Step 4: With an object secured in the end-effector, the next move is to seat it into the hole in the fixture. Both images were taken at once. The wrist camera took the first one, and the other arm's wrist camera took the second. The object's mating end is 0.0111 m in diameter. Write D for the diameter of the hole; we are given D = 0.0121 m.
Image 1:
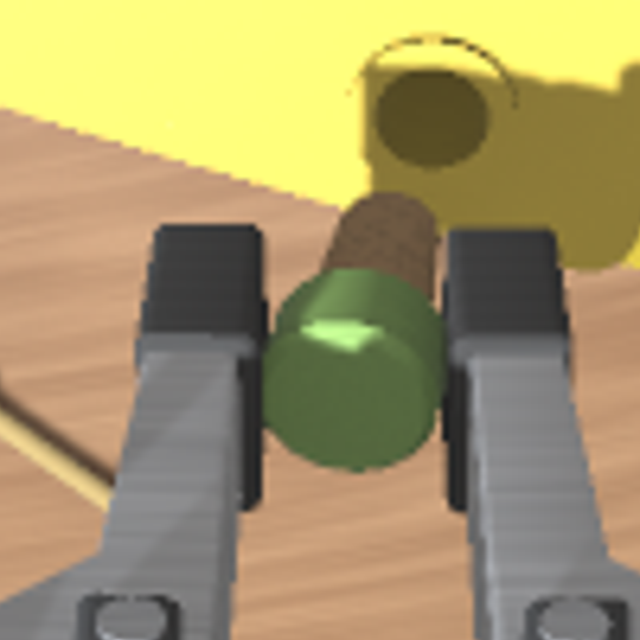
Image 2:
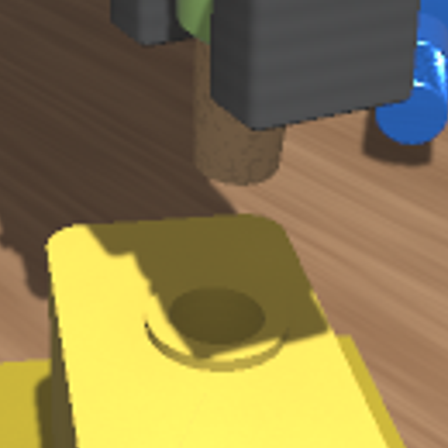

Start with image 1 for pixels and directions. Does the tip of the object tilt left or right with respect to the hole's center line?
right

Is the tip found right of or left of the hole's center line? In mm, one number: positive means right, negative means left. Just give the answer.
-3

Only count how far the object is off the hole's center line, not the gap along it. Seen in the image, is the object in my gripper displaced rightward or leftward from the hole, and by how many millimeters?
Leftward, 3 mm

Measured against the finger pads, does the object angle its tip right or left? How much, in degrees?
8° right

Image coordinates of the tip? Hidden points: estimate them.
[389, 235]

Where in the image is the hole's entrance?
[432, 118]

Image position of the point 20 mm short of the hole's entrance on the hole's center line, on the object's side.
[423, 216]

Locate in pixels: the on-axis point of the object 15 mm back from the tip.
[367, 320]

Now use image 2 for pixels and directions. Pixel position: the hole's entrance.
[216, 315]

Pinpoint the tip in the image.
[236, 161]

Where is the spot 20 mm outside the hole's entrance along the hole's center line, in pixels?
[223, 178]

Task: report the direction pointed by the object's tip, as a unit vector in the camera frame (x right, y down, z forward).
[0.00, 0.84, 0.54]

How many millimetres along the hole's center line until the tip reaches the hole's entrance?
24 mm

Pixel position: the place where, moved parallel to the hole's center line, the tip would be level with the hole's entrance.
[227, 329]

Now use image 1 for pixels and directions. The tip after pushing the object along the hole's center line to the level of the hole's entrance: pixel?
[402, 116]

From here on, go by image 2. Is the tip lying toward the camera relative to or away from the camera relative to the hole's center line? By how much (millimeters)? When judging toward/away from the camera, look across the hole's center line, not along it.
3 mm toward

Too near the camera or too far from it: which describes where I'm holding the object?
Too near the camera.
